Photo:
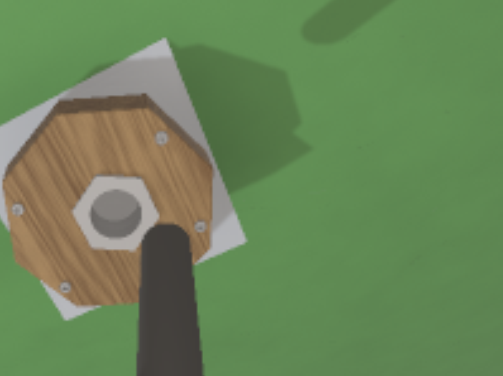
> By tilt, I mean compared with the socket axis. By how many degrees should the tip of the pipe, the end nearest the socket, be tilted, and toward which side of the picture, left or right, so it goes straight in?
4° to the left
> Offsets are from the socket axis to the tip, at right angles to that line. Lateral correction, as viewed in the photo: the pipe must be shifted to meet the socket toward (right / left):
Left
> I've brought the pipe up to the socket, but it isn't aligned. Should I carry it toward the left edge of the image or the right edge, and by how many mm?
The left edge, 16.9 mm
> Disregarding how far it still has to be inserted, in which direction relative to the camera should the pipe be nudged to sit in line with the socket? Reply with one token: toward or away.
away
